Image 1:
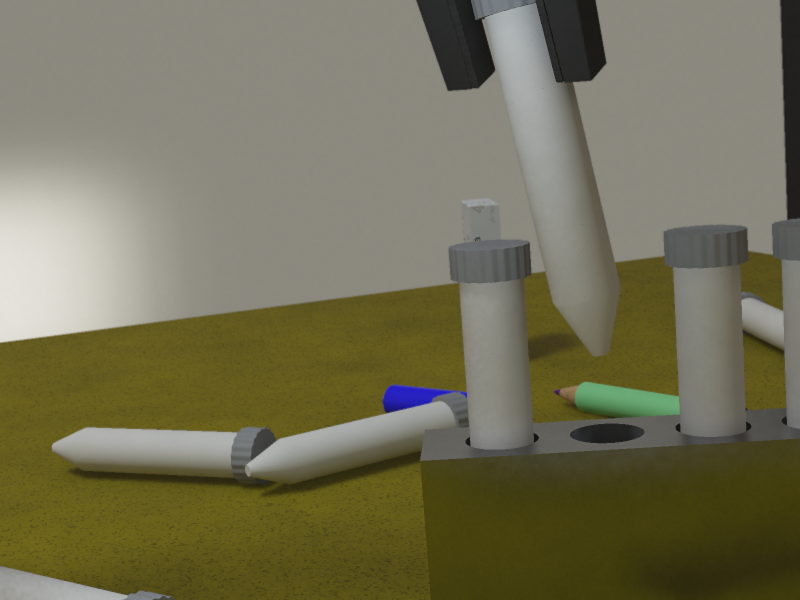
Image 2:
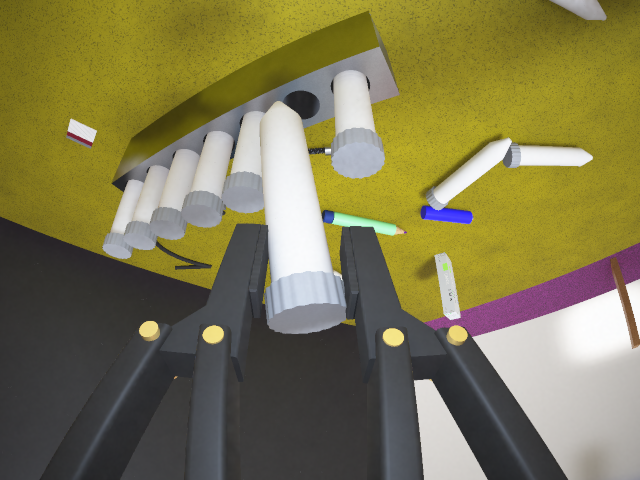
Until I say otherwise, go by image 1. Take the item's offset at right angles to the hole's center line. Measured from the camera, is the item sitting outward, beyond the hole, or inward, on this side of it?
Inward
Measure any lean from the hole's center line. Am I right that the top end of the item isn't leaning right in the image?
Yes
